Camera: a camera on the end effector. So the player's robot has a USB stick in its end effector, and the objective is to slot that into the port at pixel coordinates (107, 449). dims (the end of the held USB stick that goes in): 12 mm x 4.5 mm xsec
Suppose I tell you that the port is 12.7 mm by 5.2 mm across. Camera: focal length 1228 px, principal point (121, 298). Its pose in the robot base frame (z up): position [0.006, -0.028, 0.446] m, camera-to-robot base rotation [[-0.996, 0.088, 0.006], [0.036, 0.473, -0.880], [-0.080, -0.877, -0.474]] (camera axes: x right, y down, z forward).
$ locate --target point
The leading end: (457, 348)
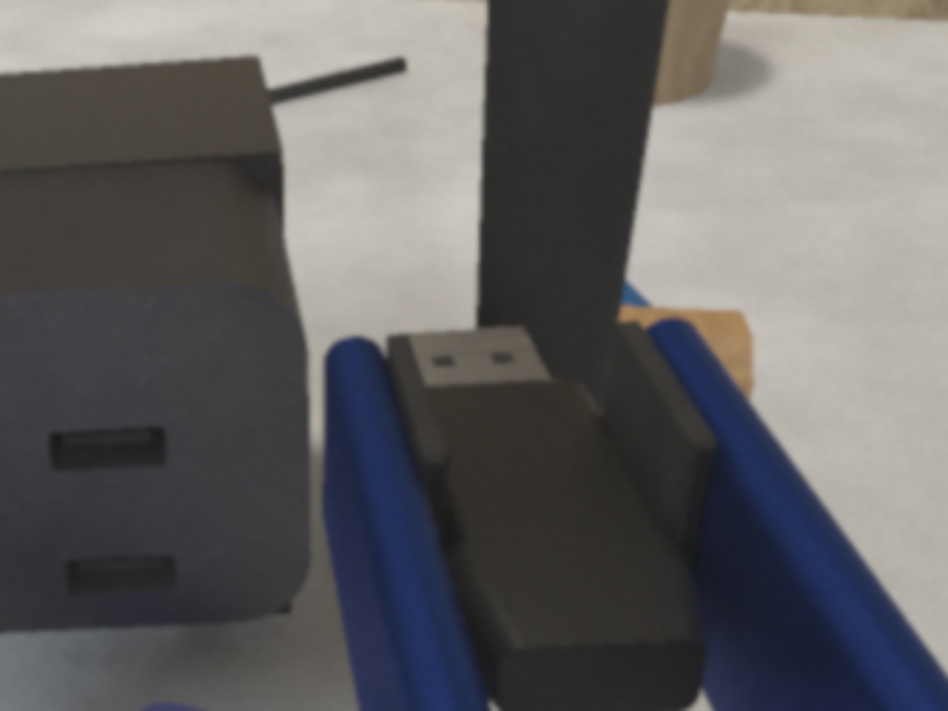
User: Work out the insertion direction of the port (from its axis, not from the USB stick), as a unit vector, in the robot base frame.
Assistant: [-0.06, -1.00, 0.00]

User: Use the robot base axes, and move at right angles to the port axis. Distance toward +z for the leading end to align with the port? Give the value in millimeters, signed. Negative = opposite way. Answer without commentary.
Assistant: -15

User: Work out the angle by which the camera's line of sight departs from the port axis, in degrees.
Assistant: 36°

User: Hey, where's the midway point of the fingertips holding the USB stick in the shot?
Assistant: (500, 430)

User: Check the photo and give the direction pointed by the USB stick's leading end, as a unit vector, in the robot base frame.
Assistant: [-0.06, -1.00, 0.00]

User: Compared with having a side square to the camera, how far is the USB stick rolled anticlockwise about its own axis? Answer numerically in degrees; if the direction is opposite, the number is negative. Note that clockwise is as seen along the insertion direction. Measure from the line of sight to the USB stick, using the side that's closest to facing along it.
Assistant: -22

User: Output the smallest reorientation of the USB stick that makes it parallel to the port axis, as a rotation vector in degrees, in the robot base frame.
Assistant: [0, 0, 0]

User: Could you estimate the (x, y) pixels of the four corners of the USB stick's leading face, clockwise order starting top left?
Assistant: (395, 332), (523, 324), (519, 365), (393, 372)

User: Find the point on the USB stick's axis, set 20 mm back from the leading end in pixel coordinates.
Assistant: (511, 475)

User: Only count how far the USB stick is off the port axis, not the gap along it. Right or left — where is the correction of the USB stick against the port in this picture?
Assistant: Left

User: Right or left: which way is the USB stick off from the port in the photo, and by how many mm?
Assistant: Right, 37 mm

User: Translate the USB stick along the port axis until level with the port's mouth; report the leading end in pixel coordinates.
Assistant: (440, 308)

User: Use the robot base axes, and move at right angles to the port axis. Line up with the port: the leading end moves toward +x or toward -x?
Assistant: +x

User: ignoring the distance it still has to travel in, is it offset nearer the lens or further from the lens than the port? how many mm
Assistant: nearer the lens, 11 mm

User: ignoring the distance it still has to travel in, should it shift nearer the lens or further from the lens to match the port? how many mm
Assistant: further from the lens, 11 mm

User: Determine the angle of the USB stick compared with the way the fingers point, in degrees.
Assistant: 2°

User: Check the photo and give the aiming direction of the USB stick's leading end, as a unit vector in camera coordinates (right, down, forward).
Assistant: [0.02, -0.48, 0.88]

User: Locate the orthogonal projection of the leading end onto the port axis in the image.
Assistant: (105, 494)
